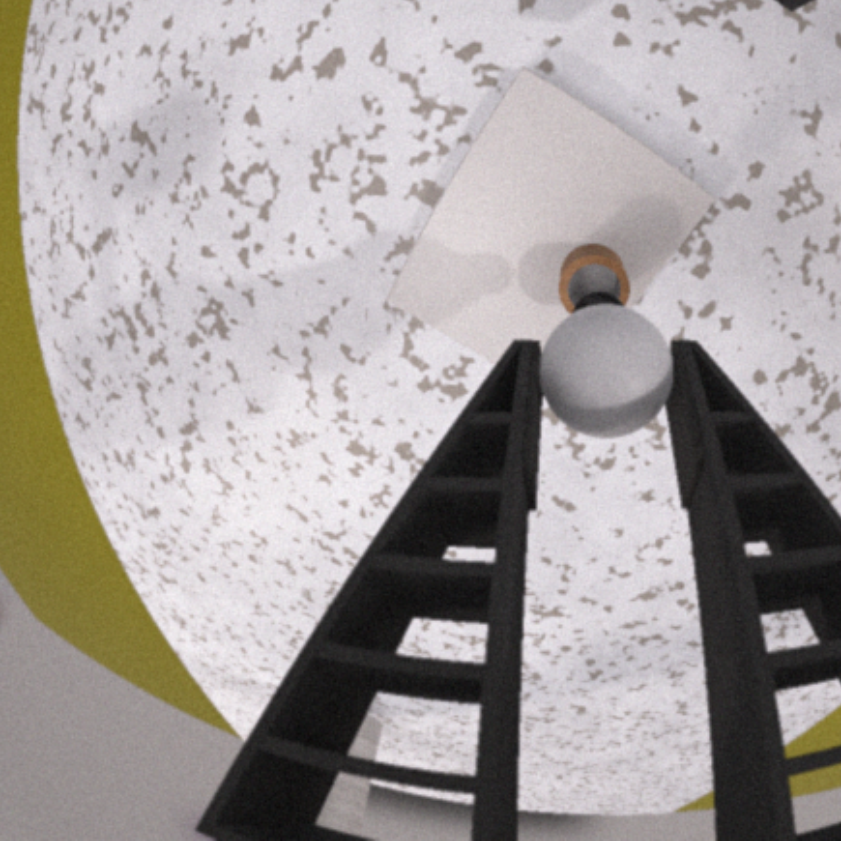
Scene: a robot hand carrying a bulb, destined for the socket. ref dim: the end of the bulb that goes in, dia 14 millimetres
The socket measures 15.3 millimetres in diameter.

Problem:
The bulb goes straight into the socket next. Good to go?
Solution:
Yes. It's lined up and straight, so guide it straight in.

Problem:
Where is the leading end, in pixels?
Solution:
(599, 315)

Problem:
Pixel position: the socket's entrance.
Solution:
(594, 289)

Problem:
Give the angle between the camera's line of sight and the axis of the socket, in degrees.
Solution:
18°

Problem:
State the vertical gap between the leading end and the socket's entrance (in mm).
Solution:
20 mm

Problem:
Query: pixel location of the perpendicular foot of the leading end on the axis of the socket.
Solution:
(597, 314)

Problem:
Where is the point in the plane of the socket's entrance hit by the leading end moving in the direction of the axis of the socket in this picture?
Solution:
(595, 290)

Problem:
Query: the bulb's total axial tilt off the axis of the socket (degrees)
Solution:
0°
